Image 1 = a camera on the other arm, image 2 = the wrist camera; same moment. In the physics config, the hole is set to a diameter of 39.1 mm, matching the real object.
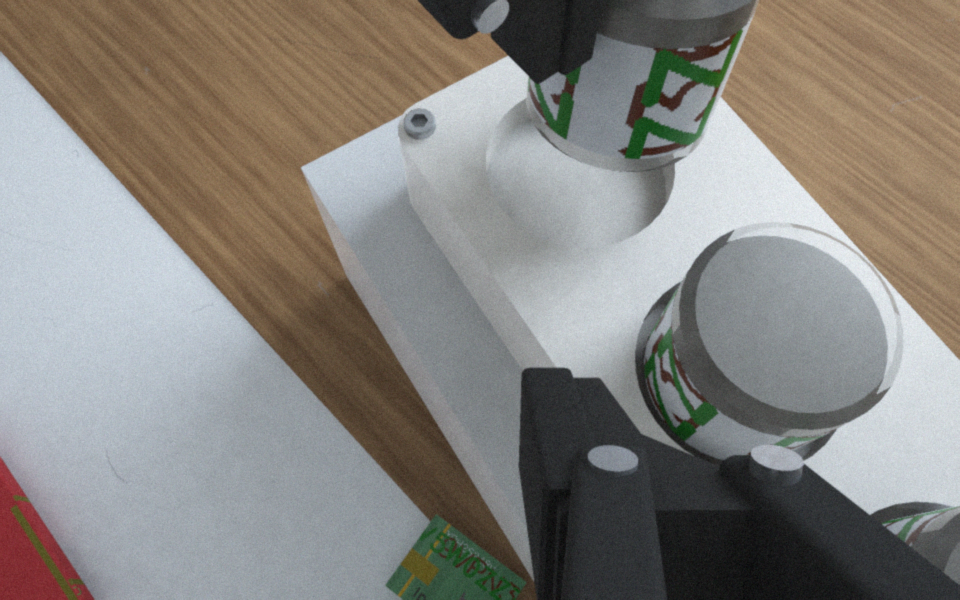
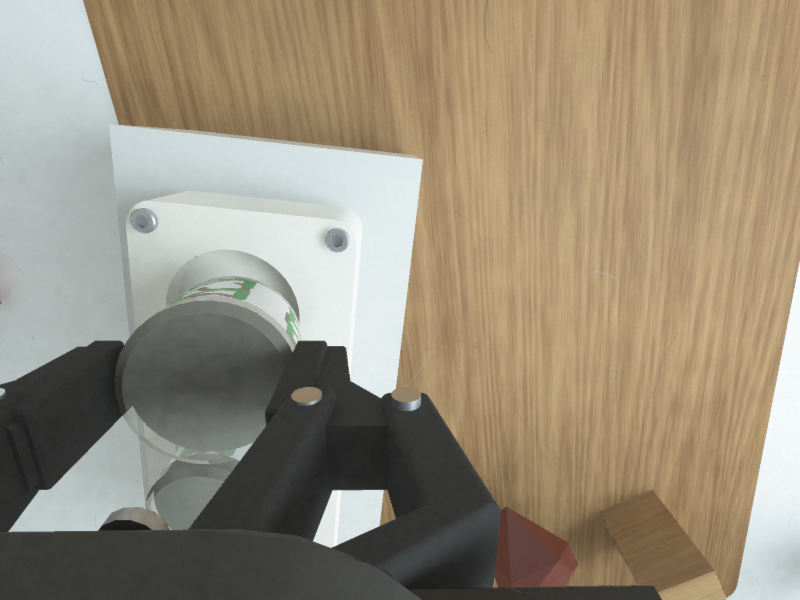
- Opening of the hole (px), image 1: [580, 162]
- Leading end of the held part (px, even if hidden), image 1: [614, 112]
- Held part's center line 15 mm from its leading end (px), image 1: [631, 47]
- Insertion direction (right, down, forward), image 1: [0.01, 0.37, 0.93]
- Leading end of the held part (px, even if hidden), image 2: [236, 338]
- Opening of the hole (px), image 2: [233, 314]
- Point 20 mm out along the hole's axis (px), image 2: [207, 342]
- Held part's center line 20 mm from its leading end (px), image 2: [222, 363]
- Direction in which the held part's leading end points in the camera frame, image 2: [-0.20, -0.20, 0.96]
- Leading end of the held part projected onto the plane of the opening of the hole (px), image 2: [251, 318]
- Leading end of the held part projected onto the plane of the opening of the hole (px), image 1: [603, 154]
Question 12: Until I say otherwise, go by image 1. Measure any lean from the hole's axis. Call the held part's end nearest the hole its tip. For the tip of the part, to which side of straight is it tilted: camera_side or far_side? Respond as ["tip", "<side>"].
["tip", "camera_side"]
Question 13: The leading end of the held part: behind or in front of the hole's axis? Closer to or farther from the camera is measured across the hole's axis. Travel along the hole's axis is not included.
Behind
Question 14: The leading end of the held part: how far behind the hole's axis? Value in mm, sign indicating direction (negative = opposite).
3.2
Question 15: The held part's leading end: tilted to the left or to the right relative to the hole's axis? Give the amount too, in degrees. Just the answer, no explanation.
0°
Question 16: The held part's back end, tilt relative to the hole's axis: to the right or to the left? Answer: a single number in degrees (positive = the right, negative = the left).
0
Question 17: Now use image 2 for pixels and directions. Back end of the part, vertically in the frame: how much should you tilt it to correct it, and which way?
7°, down
